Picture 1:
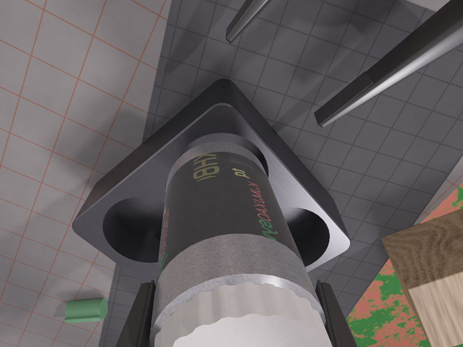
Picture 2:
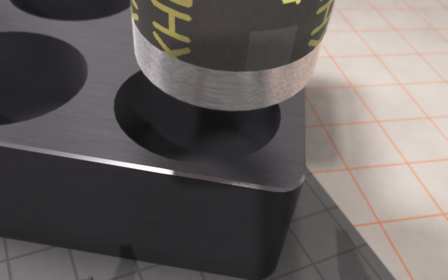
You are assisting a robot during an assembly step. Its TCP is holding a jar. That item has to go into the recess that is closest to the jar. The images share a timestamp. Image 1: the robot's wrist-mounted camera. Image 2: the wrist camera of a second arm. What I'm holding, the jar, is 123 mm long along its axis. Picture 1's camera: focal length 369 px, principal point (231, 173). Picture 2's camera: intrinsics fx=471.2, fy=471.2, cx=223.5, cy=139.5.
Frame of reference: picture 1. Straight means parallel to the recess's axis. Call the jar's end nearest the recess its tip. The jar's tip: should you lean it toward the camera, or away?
toward
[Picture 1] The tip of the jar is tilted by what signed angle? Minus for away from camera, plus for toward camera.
-4°
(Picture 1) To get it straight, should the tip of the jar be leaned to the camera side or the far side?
Lean it 4° to the camera side.
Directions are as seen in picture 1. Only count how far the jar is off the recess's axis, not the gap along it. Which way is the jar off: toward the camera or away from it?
Toward the camera, 8.1 mm.
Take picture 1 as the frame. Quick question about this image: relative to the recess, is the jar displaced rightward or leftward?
It's displaced leftward.
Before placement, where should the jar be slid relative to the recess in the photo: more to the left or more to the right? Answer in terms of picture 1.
It should be slid more to the right.
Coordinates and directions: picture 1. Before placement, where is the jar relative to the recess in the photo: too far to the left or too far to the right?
It's too far to the left.
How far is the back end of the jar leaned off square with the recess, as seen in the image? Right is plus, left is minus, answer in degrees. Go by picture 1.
6°
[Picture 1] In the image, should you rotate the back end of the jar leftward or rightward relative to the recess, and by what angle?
Leftward, 6°
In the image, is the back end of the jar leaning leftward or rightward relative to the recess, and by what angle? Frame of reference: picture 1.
Rightward, 6°
